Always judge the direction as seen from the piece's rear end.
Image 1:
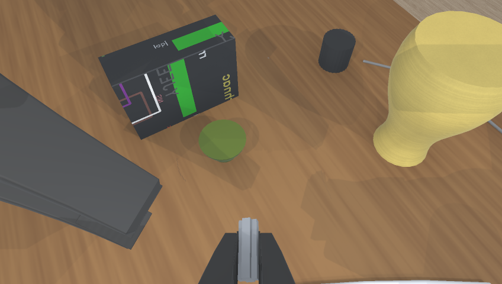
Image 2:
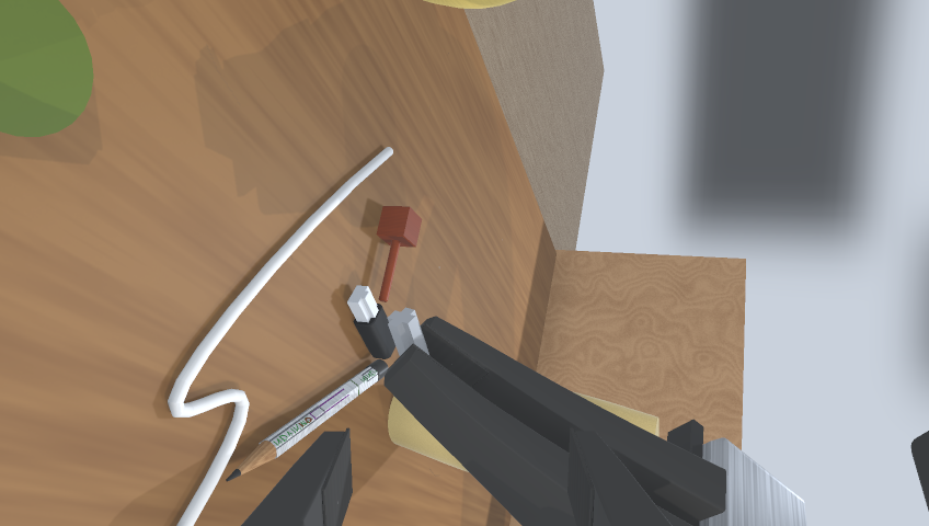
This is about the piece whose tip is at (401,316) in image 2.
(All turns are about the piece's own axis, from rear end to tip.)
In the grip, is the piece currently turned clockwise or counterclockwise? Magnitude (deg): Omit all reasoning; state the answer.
15° counterclockwise
